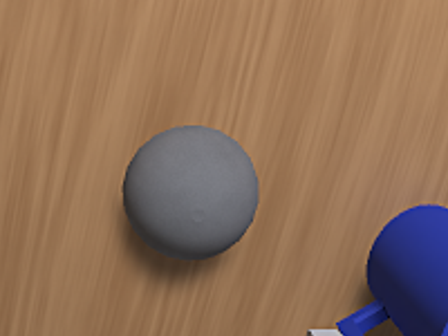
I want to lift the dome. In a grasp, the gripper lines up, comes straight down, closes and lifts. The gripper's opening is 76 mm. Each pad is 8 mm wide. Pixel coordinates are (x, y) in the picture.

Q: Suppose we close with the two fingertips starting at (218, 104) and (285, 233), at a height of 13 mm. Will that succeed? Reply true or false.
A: false
